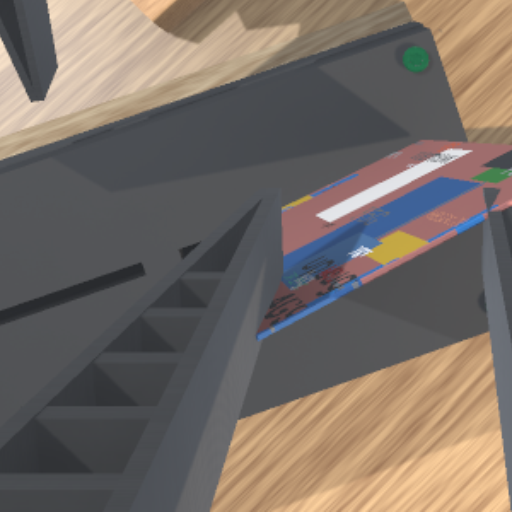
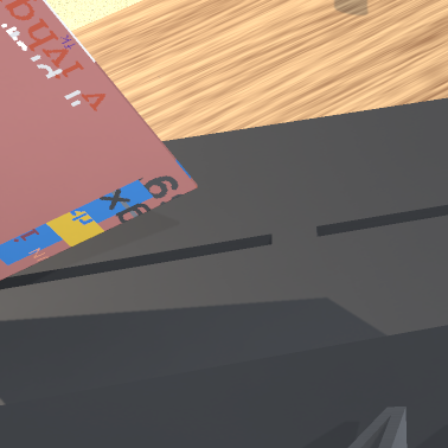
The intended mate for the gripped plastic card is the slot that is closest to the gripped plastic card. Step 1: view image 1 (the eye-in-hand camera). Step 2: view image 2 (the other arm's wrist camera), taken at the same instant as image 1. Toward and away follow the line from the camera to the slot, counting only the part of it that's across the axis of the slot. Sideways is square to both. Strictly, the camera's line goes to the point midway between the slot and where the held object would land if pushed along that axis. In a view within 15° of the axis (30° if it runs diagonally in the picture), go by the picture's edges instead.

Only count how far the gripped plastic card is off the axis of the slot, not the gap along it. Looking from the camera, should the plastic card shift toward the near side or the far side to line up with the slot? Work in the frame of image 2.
Far side
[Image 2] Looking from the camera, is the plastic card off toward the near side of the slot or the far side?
Near side
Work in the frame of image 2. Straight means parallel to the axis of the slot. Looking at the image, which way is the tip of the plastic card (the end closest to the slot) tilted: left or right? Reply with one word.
right
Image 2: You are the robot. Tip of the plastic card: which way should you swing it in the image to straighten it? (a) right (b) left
b
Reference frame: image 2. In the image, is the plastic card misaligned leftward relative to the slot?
Yes
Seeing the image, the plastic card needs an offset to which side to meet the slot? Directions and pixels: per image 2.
The right
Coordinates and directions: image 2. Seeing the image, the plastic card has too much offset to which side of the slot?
The left
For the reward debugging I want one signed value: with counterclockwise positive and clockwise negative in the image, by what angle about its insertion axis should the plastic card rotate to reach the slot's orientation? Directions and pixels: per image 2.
-5°
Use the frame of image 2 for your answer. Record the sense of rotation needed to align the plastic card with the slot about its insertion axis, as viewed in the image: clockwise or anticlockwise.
clockwise
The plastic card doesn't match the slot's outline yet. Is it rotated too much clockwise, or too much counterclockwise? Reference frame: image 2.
It's rotated too much counterclockwise.
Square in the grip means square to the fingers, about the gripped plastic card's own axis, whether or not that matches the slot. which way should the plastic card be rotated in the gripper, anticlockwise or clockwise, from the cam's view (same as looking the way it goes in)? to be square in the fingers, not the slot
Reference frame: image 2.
clockwise
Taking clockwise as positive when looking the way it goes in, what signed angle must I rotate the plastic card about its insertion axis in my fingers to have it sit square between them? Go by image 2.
25°
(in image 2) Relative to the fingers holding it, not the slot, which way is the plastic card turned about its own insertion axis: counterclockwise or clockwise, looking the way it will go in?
Counterclockwise
